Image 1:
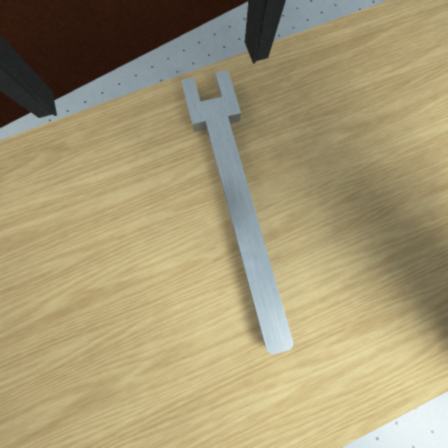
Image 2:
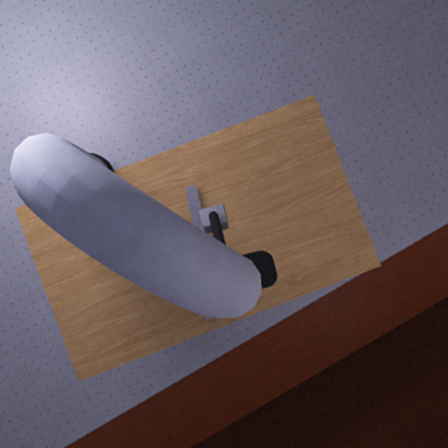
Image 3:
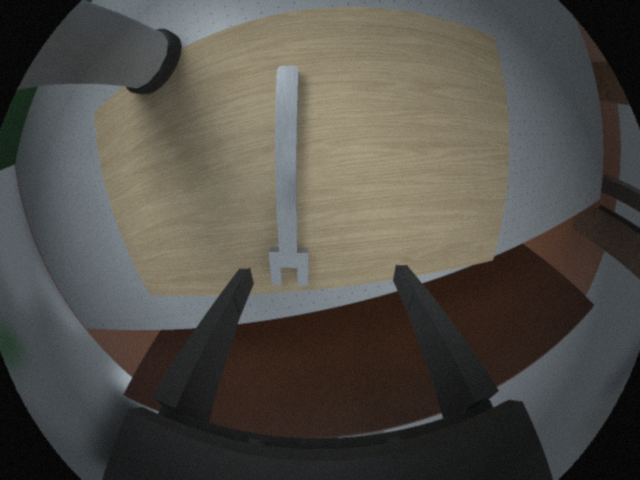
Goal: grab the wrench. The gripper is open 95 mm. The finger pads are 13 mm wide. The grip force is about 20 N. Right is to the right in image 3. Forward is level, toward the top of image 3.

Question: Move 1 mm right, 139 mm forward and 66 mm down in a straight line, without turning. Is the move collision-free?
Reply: Yes
